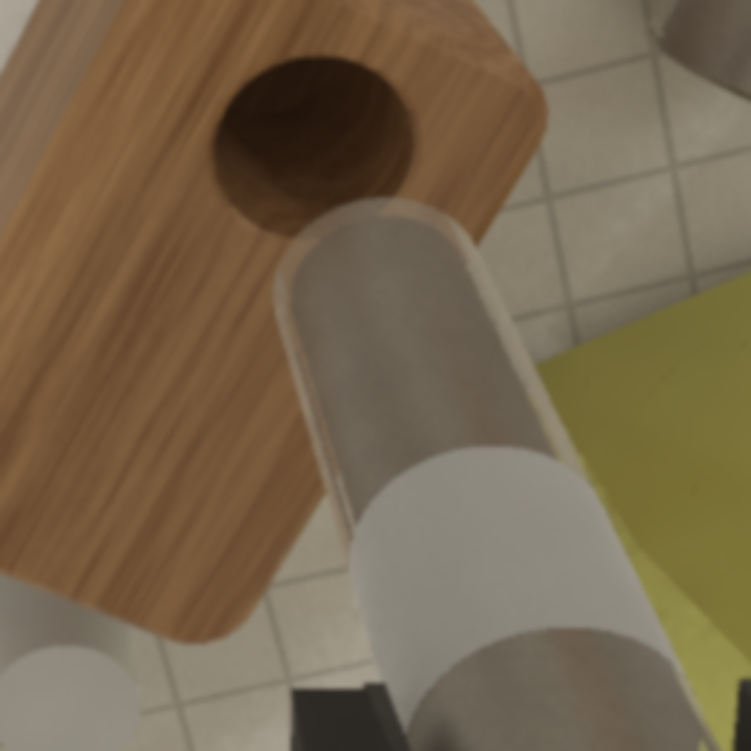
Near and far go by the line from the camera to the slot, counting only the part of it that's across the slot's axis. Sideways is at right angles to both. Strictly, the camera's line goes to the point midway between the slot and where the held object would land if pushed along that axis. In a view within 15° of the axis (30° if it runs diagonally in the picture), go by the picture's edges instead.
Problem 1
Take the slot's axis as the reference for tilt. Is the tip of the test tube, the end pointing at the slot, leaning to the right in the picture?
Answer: Yes
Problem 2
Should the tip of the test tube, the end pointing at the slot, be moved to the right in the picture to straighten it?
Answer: No
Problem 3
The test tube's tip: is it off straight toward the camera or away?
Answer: Toward, by 3°.
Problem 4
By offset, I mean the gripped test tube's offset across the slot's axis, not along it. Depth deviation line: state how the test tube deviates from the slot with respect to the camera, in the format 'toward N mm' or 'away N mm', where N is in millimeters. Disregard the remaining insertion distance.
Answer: away 6 mm
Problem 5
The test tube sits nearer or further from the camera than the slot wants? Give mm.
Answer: Further, 6 mm.
